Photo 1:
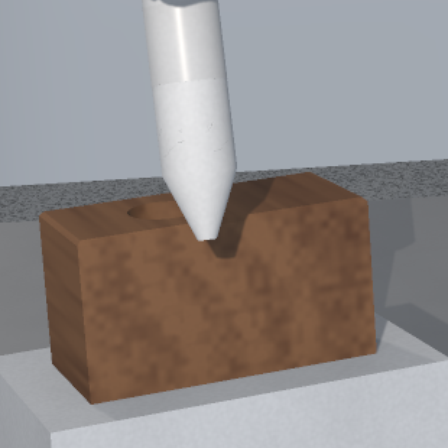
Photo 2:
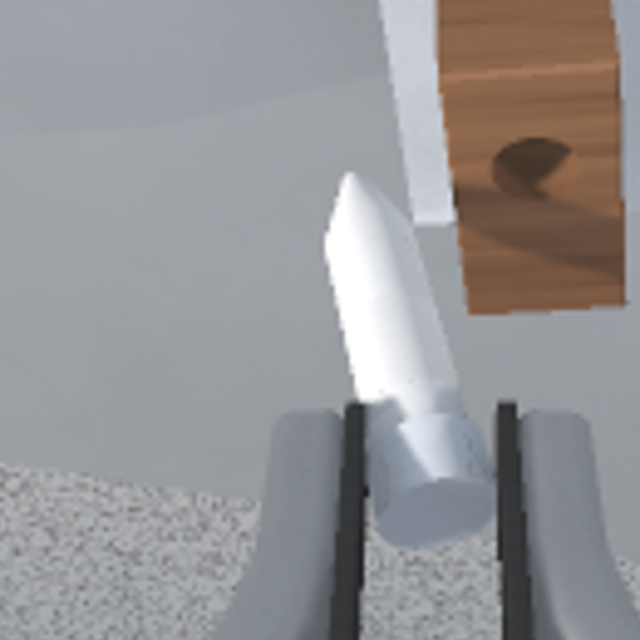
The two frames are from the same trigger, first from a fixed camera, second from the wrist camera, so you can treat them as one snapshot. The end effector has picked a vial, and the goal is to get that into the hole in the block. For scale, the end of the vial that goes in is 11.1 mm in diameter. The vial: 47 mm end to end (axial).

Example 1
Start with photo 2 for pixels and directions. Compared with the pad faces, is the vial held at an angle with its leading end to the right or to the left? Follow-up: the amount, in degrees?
13 degrees left
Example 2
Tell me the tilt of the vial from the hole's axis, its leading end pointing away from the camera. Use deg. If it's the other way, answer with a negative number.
-1
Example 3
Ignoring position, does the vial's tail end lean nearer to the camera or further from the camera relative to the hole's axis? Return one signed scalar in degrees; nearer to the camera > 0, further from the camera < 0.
-1
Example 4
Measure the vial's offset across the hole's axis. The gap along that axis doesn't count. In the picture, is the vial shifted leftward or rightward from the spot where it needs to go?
It's shifted leftward.
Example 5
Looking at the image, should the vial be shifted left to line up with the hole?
No
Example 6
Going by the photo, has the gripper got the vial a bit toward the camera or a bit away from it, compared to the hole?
A bit away from the camera, 0.9 mm.
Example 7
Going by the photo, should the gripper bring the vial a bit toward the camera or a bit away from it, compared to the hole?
A bit toward the camera, 0.9 mm.
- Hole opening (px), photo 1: [164, 210]
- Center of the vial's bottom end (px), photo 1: [207, 239]
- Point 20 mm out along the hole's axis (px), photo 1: [154, 85]
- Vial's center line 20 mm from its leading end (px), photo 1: [191, 104]
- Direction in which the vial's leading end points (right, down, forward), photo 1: [0.11, 0.99, -0.05]
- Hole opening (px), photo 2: [535, 169]
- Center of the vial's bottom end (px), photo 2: [353, 179]
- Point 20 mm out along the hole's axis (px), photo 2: [544, 295]
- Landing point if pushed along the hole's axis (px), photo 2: [354, 175]
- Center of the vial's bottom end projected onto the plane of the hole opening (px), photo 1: [207, 244]
